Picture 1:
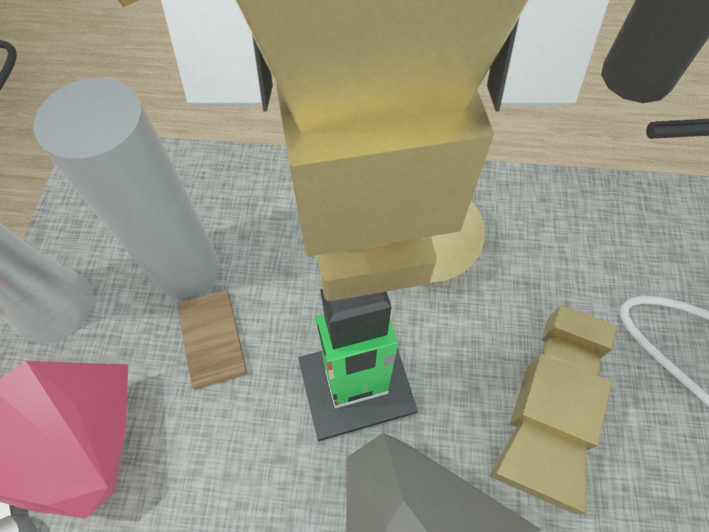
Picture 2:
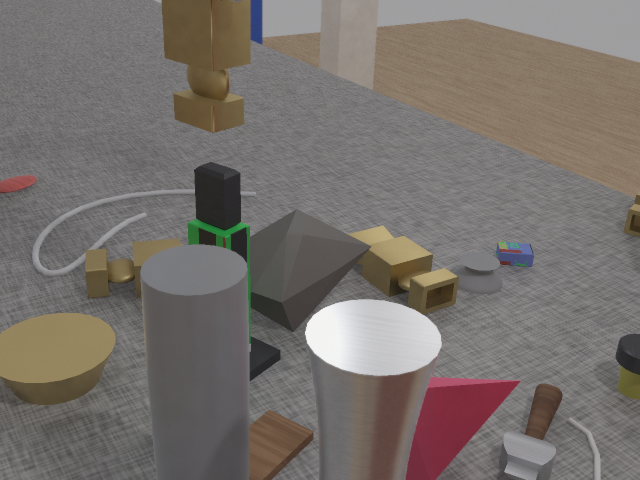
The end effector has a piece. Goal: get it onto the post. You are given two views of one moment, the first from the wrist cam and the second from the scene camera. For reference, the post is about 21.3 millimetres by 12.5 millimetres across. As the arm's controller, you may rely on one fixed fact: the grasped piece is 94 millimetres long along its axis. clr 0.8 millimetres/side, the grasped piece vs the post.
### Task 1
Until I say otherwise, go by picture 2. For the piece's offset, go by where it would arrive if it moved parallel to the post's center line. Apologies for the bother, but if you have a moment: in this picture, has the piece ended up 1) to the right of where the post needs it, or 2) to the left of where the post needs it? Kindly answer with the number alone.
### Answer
2
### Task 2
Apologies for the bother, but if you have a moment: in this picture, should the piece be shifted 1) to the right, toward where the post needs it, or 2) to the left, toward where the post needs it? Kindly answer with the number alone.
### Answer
1
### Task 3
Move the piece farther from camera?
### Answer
No
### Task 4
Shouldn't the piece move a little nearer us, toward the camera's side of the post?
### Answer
Yes
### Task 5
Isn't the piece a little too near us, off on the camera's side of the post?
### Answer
No
